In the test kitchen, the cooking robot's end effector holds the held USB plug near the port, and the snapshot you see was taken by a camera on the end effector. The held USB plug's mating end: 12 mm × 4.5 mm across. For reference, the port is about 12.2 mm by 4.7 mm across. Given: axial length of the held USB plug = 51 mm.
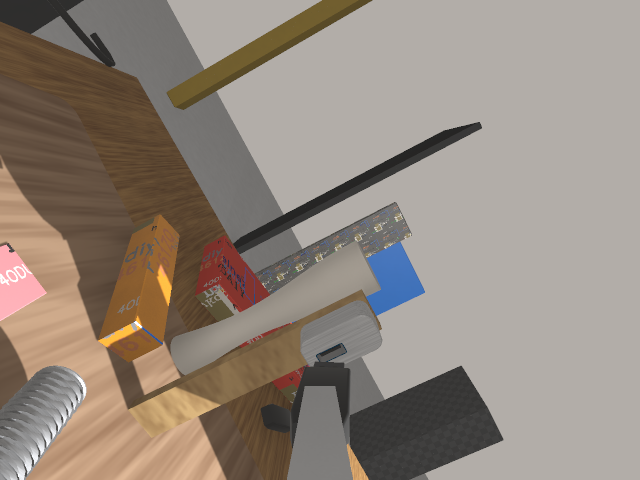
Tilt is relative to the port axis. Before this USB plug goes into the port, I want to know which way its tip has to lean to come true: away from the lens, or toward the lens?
Toward the lens
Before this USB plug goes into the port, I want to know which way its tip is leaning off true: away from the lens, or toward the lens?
Away from the lens
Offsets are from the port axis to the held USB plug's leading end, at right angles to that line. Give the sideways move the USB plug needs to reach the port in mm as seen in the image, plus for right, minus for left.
+1 mm
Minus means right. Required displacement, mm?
-1 mm
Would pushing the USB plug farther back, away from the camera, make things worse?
No
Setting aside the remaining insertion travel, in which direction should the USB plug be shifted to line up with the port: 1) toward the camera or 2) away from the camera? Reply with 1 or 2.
2
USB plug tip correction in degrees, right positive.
-6
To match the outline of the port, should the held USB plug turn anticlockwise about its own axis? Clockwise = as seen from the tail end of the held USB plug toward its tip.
yes
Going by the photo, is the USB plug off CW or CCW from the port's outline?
It's off 28° CW.
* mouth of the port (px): (331, 353)
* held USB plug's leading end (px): (329, 367)
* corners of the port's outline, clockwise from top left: (316, 355), (341, 343), (346, 351), (321, 363)
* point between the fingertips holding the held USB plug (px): (319, 415)
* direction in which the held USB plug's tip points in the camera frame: [0.09, -0.08, 0.99]
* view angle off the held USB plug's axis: 22°
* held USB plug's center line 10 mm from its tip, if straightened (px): (330, 383)
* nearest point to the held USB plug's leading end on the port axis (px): (333, 373)
